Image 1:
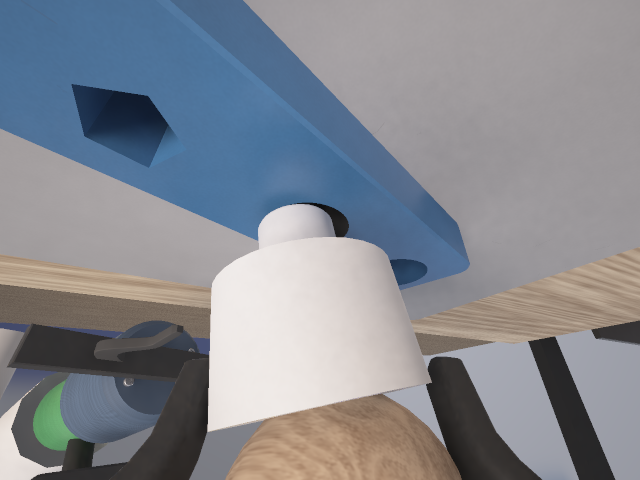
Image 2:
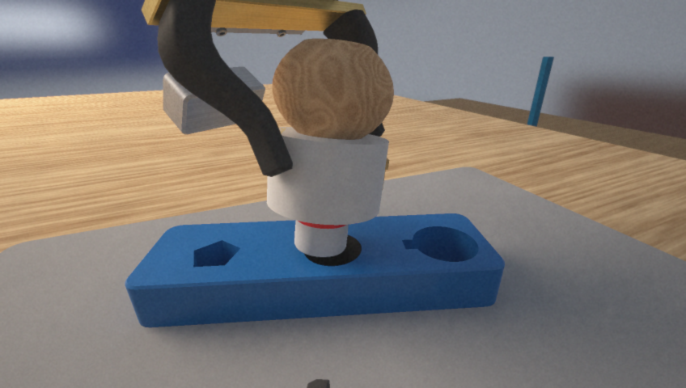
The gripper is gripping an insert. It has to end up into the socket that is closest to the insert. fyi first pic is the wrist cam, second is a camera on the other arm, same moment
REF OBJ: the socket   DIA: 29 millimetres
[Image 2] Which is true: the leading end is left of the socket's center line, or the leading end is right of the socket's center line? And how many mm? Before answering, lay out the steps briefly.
Leading end at (320, 245), socket at (332, 248)
Gap along the axis ≈ 2.3 mm
Pushed straight in, it lands at (320, 248)
Its miss has a component of 12.1 px left
Scale that way ≈ 2.02 px/mm
Offset = 12.1 / 2.02 = 6.0 mm
Answer: 6.0 mm left

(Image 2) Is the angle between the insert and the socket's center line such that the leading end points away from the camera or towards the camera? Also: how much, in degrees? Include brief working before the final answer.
If it were straight, the insert would be seen about 56° from end-on
It's seen about 64° from end-on
Its rear end leans 64 - 56 = 8° away from the camera, so its leading end points towards the camera
Answer: 8 degrees towards

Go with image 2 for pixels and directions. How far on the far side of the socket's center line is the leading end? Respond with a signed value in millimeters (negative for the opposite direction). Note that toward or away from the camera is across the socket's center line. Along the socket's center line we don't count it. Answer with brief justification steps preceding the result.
Image 2: leading end at (320, 245), socket at (332, 248)
Image 1: leading end at (295, 226), socket at (308, 227)
Let g be the gap along the axis, d the offset away from image 2's camera, and s the offset to the right in image 2
s ≈ -6.0 mm
In image 2 it looks 1.6 mm out along the axis: 0.82 g + 0.57 d + 0.01 s = 1.6
In image 1 it looks -0.2 mm out along the axis: 0.83 g - 0.41 d + 0.38 s = -0.2
Solving: g = 2.3 mm, d = -0.4 mm
Answer: -0.4
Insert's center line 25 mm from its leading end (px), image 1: (306, 294)
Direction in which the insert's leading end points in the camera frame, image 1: [-0.19, -0.84, 0.51]
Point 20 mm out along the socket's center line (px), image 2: (331, 212)
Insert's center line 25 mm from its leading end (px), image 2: (324, 196)
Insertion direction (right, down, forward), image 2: [0.01, 0.91, 0.42]
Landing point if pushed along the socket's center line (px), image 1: (295, 221)
